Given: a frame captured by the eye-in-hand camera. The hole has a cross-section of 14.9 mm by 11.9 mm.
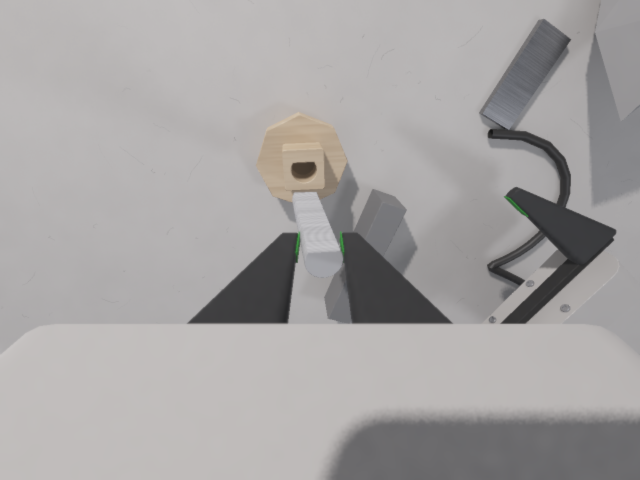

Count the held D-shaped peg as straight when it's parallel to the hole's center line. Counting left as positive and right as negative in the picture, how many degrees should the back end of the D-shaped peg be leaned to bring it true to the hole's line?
3°
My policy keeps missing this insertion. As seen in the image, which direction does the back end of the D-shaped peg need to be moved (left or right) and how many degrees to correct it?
Left, 3 degrees
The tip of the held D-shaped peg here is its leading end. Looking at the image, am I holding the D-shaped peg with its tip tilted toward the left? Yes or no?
Yes
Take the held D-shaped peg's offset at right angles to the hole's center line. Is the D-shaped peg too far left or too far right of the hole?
left
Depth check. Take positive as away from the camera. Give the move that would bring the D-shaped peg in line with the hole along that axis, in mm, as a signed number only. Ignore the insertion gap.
-9.7
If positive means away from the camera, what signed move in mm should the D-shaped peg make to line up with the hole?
-9.7 mm
